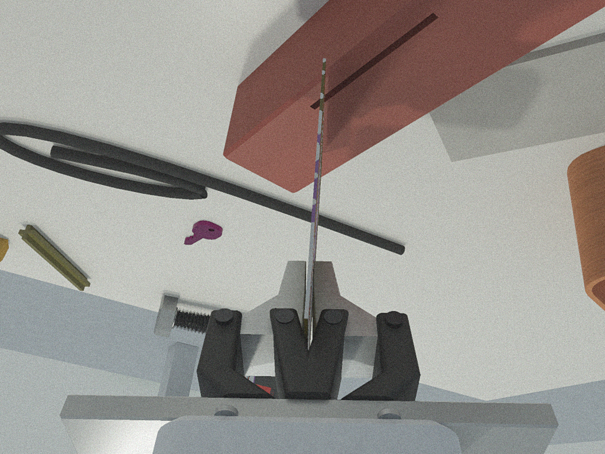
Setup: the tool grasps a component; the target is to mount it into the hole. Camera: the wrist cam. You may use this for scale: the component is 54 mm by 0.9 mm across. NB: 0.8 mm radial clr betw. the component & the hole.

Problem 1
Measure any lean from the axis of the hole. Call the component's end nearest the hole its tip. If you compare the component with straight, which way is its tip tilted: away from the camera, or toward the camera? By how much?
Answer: Away from the camera, 3 degrees

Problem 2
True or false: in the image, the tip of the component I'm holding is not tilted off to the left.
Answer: False

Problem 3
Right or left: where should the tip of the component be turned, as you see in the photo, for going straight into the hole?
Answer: right

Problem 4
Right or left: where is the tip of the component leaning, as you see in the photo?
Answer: left

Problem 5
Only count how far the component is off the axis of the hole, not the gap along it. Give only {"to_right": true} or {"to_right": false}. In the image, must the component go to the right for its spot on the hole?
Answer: {"to_right": true}

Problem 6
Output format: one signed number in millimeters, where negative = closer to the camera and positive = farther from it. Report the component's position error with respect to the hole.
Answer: 20.5

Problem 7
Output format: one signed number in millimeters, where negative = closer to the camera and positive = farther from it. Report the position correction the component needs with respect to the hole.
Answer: -20.5

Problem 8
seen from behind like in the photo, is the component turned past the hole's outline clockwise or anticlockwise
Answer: anticlockwise

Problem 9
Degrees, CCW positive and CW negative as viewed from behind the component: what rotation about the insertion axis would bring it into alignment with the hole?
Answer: -39°

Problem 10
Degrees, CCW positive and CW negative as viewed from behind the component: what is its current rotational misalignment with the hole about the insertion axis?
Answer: 39°
